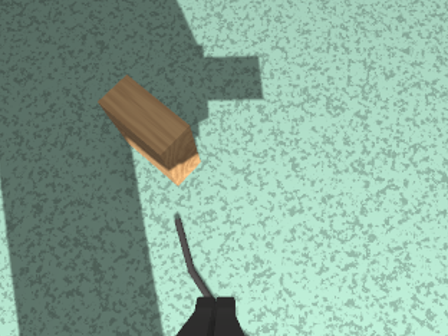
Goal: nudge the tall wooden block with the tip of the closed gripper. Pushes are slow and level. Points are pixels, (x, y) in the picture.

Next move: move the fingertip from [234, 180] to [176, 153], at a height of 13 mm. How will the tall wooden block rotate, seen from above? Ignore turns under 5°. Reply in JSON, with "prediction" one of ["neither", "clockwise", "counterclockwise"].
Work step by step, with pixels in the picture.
In the picture, it goes mostly left.
The center of mass is at [154, 135]. Projected to the push's height, it's at [160, 145].
The push's line passes through the center of mass.
Pushing left, through the center of mass, slides it with almost no turn.
Answer: {"prediction": "neither"}
